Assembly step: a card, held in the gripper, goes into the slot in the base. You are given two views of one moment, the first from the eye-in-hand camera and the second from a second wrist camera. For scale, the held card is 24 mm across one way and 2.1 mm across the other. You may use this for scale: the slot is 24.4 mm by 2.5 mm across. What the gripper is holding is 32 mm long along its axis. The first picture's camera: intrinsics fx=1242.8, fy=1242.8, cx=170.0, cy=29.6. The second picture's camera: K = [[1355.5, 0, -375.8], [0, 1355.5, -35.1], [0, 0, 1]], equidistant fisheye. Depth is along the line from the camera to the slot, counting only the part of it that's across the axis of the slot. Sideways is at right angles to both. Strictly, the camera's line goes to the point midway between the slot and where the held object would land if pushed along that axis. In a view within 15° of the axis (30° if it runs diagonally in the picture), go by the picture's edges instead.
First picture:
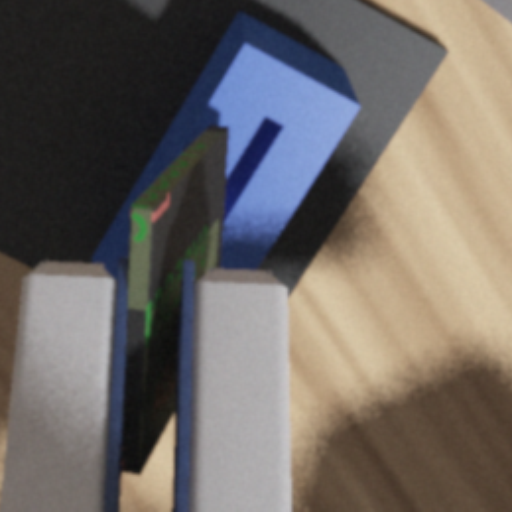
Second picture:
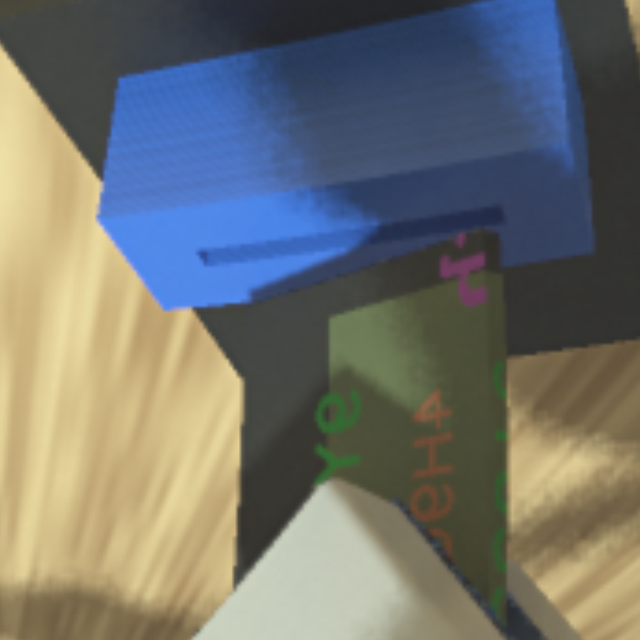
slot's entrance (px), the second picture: (348,238)
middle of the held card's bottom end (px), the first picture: (213,231)
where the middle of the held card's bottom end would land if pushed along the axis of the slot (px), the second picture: (365,236)
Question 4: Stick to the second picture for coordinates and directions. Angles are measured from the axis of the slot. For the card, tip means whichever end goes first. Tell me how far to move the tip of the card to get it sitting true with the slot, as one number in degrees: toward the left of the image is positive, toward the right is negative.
-5°
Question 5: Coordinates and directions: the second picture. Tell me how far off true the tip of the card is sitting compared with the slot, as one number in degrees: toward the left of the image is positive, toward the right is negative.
5°
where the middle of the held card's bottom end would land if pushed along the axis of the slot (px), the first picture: (213,220)
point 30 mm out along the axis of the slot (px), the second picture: (307,631)
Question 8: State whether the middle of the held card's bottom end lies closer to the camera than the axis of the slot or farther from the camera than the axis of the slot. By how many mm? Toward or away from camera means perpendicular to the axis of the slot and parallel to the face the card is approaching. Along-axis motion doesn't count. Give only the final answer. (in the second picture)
closer, 0.4 mm
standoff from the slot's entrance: 3.0 mm
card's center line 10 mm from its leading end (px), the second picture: (365,407)
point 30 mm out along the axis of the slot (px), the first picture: (229,349)
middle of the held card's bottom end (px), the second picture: (363,271)
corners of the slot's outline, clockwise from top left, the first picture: (265,115), (284,126), (175,301), (156,291)
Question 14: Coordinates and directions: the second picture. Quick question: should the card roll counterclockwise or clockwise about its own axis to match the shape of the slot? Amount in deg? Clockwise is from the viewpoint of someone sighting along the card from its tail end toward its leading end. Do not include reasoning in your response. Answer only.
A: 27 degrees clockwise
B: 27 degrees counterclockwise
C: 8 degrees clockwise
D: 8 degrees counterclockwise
A
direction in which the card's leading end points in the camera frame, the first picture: [0.24, -0.14, 0.96]
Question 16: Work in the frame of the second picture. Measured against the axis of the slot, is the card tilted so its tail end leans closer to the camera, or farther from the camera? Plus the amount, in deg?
farther, 15 degrees
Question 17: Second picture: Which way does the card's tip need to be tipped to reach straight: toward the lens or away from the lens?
Away from the lens, by 15°.
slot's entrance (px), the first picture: (219,210)
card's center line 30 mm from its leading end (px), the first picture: (141,334)
